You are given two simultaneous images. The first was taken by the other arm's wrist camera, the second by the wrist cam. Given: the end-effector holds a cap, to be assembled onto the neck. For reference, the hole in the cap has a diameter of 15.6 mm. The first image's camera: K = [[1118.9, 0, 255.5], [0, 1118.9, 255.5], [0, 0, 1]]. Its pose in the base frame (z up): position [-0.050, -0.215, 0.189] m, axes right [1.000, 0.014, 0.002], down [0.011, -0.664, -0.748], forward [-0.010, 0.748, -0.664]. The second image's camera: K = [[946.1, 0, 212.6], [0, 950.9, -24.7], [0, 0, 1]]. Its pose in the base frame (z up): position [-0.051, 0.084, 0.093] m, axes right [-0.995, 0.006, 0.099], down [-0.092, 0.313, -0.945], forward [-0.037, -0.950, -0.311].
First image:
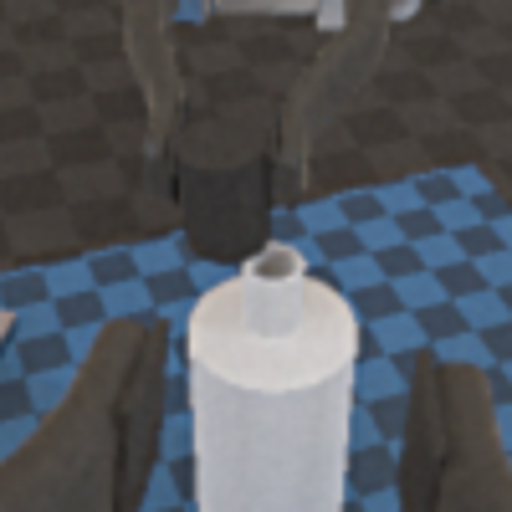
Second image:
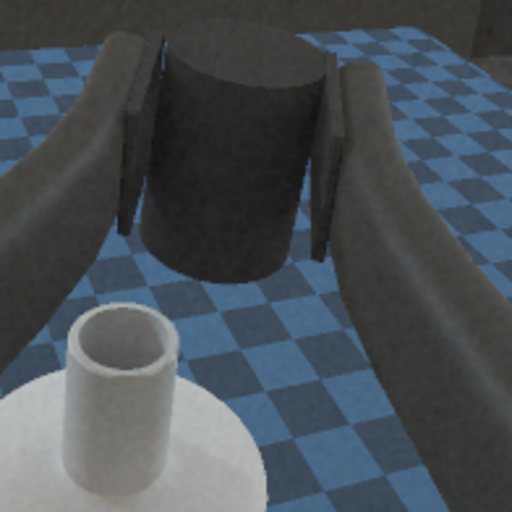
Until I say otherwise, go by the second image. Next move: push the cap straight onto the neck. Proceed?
No. Swing the cap's top 3° to the left, pivoting on its bottom. Shift the cap 10 mm to the left and 5 mm toward the viewer. Then slide it straight on.
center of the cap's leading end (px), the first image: (229, 237)
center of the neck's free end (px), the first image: (273, 262)
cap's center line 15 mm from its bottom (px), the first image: (224, 185)
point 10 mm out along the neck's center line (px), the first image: (274, 230)
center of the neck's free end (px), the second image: (124, 337)
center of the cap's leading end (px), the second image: (213, 237)
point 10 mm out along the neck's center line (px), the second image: (129, 270)
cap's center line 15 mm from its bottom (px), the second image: (232, 133)
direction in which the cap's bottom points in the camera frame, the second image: [-0.16, 0.94, 0.32]
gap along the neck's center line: 12 mm
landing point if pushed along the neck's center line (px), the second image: (204, 316)
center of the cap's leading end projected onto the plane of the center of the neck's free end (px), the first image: (229, 277)
